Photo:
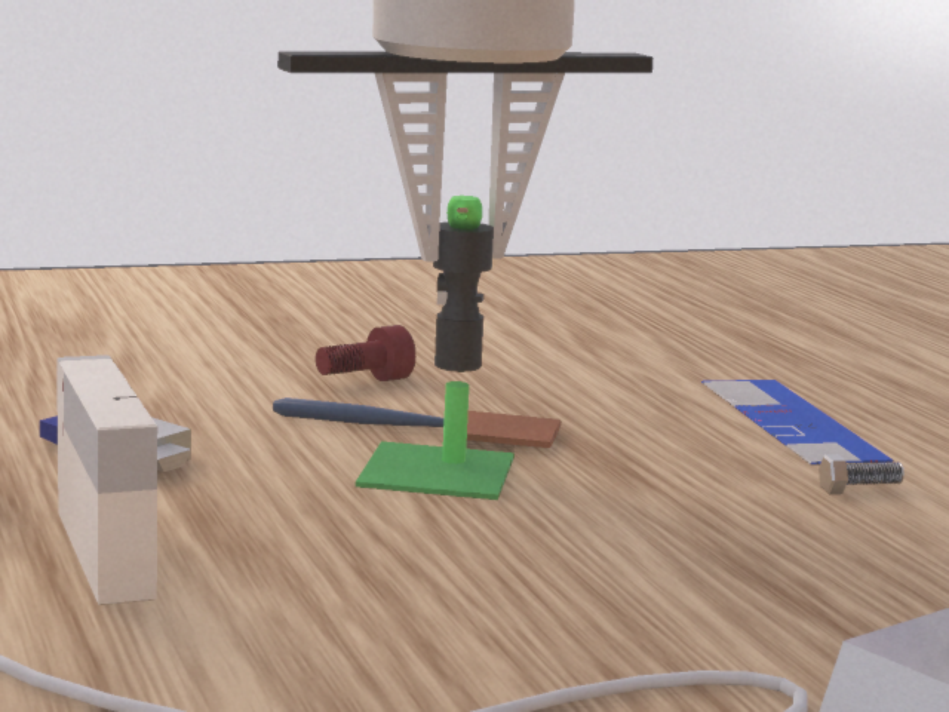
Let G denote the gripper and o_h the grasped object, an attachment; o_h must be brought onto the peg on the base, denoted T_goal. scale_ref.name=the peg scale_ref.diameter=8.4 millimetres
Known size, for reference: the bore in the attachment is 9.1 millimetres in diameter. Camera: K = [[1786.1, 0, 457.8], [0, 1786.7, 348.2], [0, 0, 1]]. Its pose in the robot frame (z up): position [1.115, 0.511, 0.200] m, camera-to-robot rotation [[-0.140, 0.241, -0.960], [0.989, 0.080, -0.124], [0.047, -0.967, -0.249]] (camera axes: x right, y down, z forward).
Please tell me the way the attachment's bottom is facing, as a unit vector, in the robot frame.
[0.00, 0.00, -1.00]

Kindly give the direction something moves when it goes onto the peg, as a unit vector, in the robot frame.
[0.00, 0.00, -1.00]

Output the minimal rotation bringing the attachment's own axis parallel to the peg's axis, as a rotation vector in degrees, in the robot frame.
[0, 0, 0]

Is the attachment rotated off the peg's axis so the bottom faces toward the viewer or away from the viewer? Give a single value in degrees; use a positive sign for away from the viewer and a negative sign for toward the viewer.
0.1
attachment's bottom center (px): (458, 365)
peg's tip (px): (457, 384)
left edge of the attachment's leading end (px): (434, 364)
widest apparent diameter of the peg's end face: 24 px
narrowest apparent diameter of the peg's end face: 6 px
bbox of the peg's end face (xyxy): [445, 381, 469, 387]
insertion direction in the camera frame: [-0.05, 0.97, 0.25]
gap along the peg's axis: 6.8 mm
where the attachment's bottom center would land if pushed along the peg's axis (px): (457, 384)
